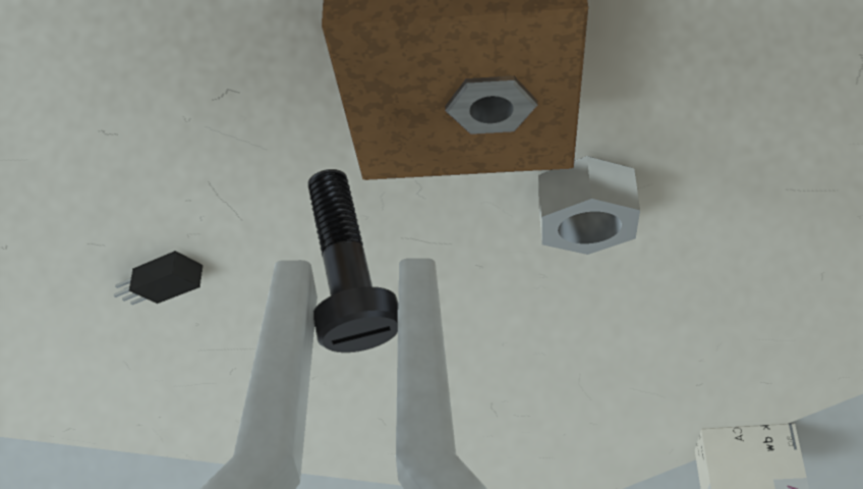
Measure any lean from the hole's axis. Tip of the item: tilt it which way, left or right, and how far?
12.9° to the right
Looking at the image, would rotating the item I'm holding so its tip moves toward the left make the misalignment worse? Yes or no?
Yes
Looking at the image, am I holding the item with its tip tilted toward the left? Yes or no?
Yes
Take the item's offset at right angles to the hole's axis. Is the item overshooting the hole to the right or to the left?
left
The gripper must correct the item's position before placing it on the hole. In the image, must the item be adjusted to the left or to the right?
To the right
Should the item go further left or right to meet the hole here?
right
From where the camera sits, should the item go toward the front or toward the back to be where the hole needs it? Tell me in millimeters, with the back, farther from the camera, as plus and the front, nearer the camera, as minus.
-0.7 mm
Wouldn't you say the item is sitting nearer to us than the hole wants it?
No
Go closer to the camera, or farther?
Closer.
